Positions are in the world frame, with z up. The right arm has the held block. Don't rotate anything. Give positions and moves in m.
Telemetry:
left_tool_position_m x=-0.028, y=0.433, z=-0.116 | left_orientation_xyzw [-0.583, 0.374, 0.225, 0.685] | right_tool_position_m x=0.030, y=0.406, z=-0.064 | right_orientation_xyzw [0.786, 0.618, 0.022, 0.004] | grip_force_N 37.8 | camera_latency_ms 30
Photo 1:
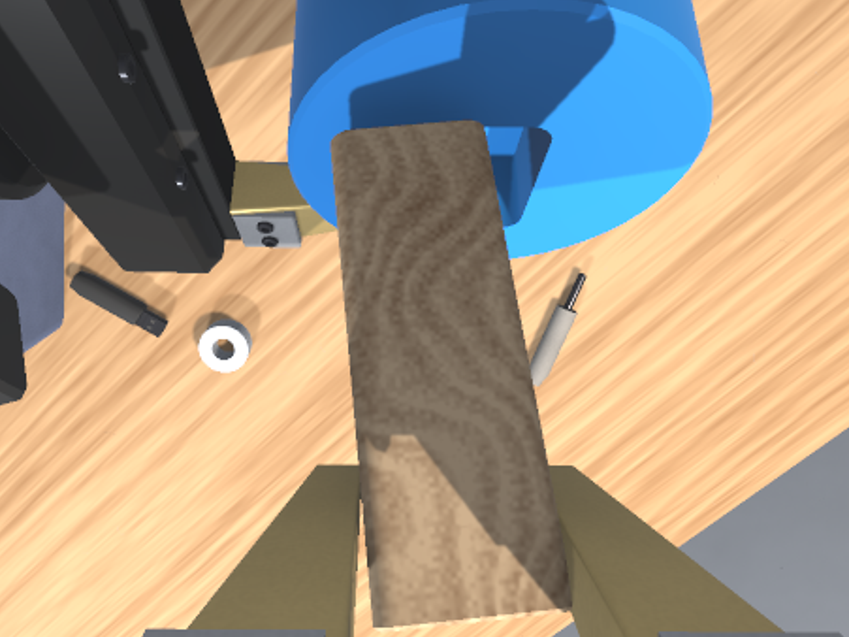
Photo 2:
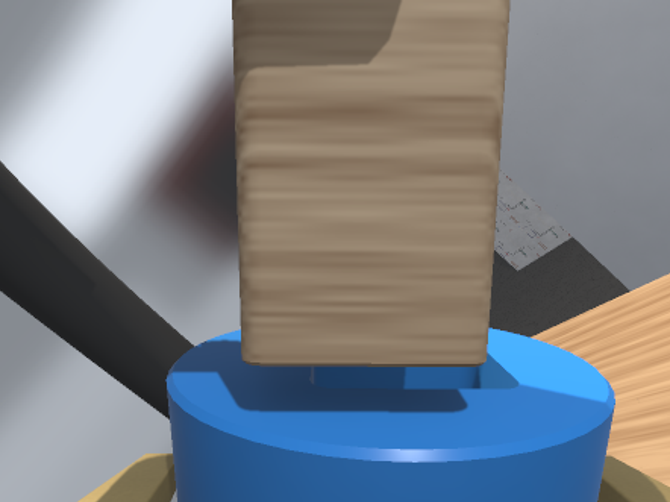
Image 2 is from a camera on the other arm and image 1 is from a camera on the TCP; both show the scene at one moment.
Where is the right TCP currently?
x=0.030, y=0.406, z=-0.064
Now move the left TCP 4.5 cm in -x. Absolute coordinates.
x=-0.073, y=0.433, z=-0.116
